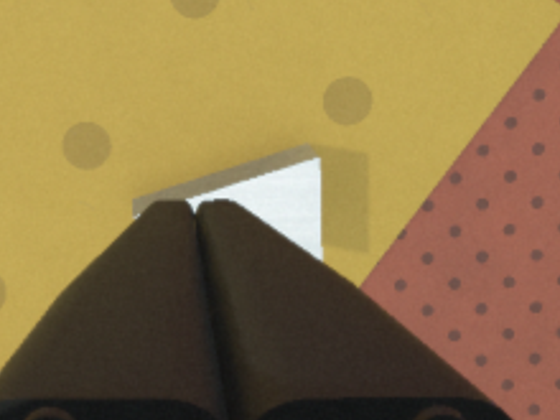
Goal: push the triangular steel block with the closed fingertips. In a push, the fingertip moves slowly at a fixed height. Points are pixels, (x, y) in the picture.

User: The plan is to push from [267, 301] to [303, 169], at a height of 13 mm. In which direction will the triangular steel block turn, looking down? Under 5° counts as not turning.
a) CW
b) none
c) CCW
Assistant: c
